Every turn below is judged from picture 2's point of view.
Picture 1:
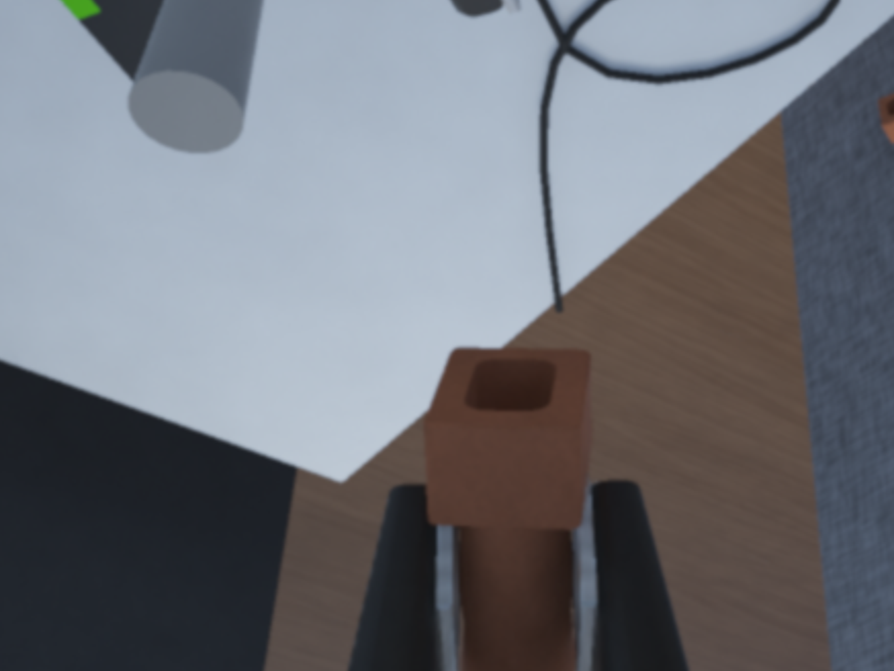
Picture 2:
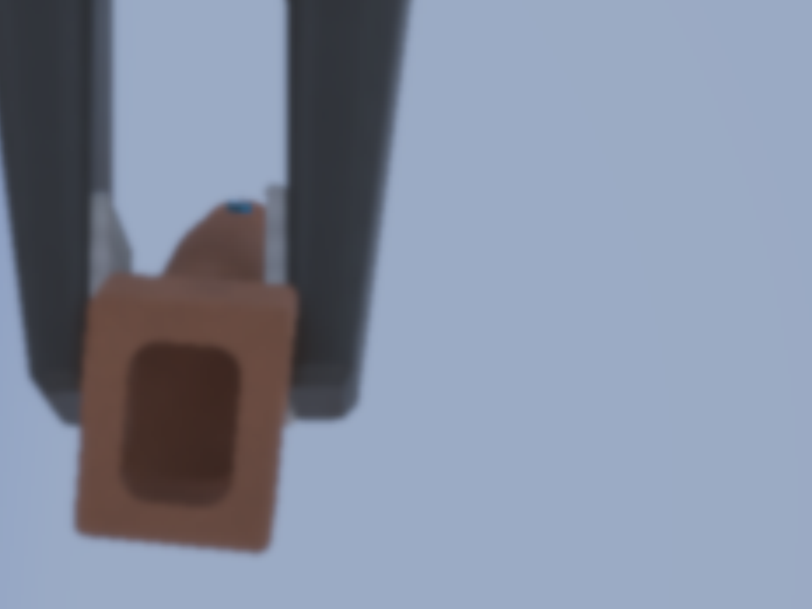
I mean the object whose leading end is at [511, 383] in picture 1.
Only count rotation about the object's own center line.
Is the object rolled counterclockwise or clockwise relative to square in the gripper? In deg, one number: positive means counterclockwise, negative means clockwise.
-7
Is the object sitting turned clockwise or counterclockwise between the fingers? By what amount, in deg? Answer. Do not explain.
Clockwise, 7 degrees
